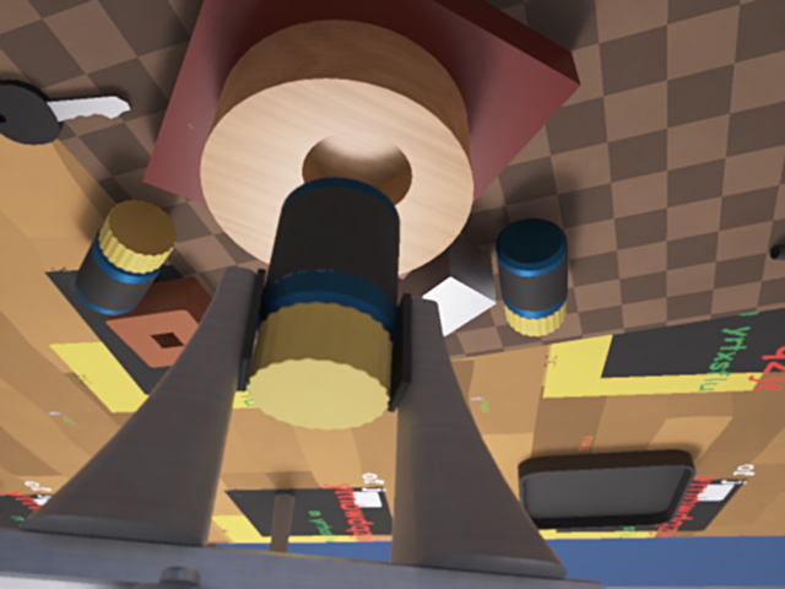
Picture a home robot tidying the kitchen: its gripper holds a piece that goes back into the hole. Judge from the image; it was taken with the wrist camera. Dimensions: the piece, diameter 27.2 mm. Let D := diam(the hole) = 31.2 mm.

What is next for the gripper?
Move the piece 3 mm to the right and 17 mm further from the camera. Then push it straight in.
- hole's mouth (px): [357, 176]
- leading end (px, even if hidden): [341, 216]
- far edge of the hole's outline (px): [353, 215]
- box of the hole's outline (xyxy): [301, 131, 412, 215]
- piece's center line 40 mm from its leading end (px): [322, 366]
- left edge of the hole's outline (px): [301, 171]
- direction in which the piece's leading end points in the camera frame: [0.04, -0.78, 0.62]
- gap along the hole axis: 33 mm
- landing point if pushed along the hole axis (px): [350, 125]
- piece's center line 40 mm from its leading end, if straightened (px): [327, 367]
